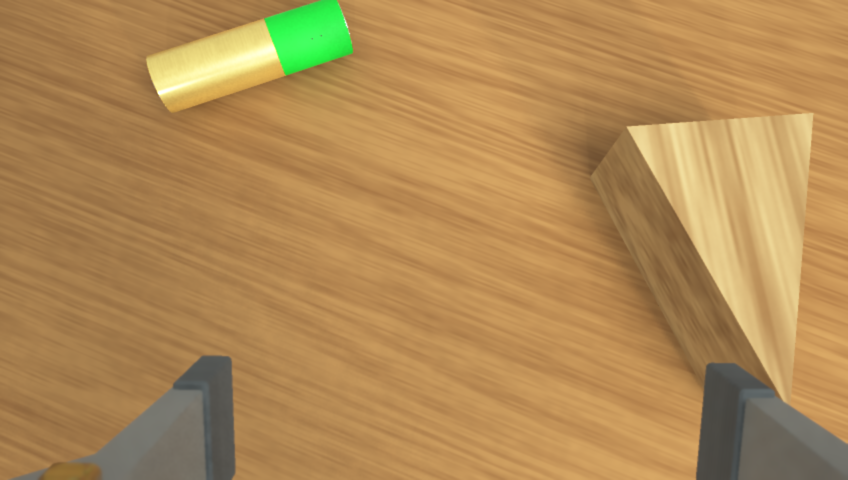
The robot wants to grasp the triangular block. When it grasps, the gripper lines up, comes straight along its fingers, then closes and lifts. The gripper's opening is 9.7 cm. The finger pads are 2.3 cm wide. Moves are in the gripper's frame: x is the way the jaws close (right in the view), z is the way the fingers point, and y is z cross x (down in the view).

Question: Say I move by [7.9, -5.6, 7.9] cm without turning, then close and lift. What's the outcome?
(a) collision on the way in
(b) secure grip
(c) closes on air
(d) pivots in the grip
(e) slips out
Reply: b
